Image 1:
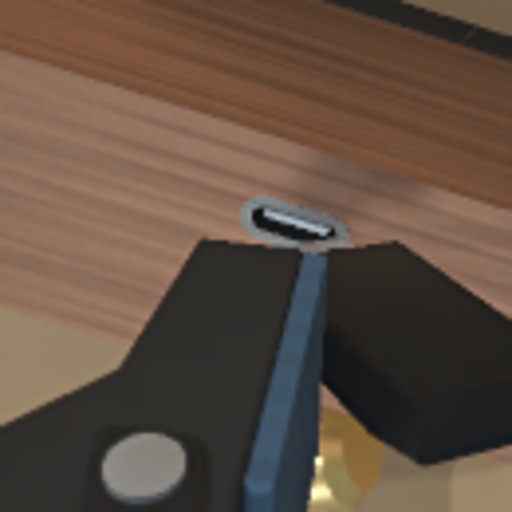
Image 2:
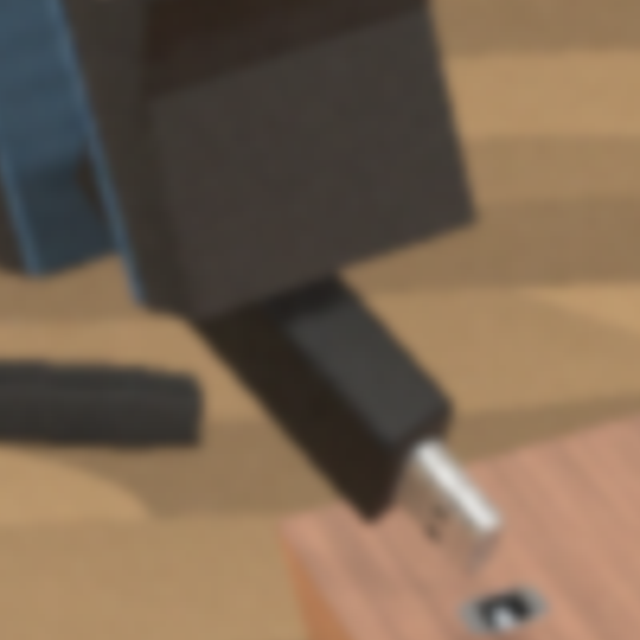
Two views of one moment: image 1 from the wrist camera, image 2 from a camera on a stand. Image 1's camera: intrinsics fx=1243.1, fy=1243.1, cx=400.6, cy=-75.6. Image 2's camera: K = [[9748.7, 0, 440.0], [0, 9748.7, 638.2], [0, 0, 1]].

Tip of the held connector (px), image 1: x=303, y=254
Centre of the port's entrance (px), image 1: x=294, y=227
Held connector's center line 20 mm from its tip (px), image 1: x=393, y=332
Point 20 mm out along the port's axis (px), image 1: x=254, y=370
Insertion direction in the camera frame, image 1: [0.09, -0.37, 0.93]
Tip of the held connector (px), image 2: x=486, y=551
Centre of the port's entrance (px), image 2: x=503, y=610
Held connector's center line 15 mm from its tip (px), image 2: x=328, y=373
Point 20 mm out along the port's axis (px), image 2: x=420, y=304
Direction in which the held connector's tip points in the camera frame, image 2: [0.65, 0.74, -0.17]
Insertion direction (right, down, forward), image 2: [0.26, 0.94, 0.23]
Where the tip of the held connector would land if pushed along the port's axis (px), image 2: x=501, y=605
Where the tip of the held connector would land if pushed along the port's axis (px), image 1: x=309, y=232
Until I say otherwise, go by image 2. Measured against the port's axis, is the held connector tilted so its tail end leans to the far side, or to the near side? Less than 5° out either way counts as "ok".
Far side
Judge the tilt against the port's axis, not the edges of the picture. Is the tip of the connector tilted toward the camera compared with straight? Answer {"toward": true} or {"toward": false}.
{"toward": true}
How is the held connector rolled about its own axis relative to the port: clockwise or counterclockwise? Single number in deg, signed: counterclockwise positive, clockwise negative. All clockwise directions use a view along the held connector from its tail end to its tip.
14
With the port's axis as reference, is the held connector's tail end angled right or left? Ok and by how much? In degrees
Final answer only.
26° left
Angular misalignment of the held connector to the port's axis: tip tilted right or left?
Right
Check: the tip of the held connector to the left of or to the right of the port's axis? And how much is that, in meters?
0.0001 m left
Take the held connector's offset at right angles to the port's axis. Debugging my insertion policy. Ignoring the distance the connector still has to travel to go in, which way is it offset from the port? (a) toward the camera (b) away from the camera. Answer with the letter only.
b
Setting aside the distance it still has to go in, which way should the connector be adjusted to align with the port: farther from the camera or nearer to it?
Nearer
